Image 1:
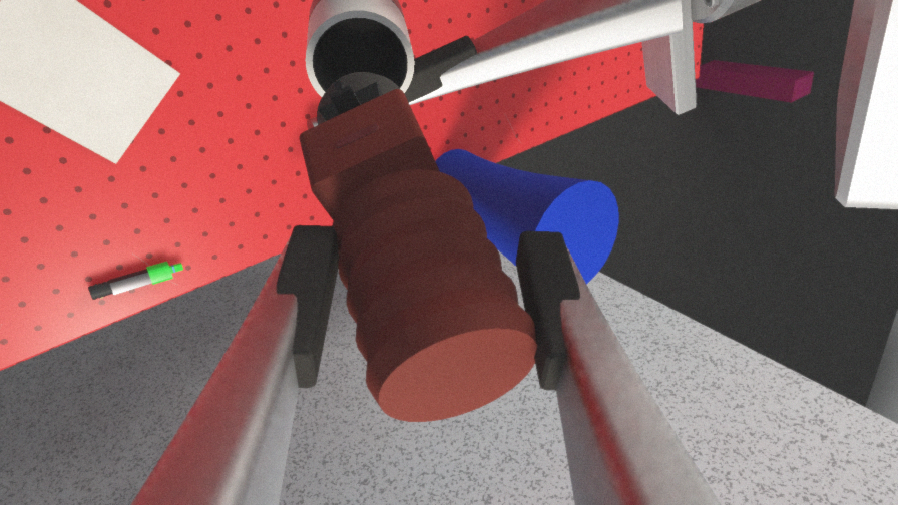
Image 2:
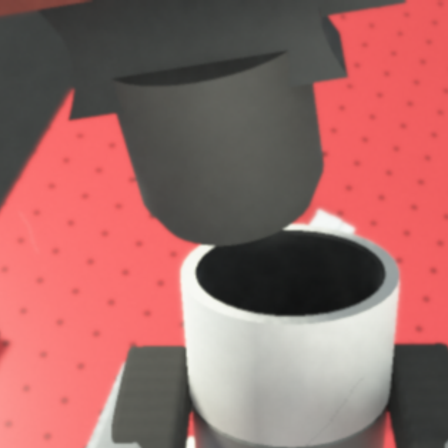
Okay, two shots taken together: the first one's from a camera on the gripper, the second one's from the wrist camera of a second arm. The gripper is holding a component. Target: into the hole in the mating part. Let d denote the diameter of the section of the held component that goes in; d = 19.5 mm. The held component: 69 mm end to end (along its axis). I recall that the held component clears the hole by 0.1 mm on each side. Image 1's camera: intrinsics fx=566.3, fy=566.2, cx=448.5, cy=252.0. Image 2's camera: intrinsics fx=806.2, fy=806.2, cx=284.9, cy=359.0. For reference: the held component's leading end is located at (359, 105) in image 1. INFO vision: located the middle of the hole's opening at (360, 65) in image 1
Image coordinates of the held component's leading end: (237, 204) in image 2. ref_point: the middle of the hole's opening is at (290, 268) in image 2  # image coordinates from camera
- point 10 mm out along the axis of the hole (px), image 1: (362, 86)
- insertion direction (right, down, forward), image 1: [-0.15, -0.67, 0.73]
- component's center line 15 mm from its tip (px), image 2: (208, 65)
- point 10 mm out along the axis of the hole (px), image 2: (290, 180)
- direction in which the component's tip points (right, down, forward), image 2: [0.15, 0.76, 0.64]
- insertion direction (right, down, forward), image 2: [0.00, 0.84, 0.55]
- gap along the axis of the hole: 6.1 mm
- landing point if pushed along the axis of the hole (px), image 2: (239, 255)
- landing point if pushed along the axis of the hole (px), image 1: (358, 92)
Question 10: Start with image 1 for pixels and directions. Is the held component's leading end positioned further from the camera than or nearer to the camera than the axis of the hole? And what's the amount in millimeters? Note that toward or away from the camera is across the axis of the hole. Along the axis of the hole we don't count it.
further, 6.4 mm
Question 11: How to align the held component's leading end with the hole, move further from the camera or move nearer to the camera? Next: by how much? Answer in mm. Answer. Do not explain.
nearer, 6.4 mm
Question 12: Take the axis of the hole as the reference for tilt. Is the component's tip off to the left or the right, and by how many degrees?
The left, 9°
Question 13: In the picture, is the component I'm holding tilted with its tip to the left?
Yes
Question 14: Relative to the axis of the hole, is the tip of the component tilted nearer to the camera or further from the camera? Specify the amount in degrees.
nearer, 6°
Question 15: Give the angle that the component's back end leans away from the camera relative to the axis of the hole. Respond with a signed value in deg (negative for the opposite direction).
6
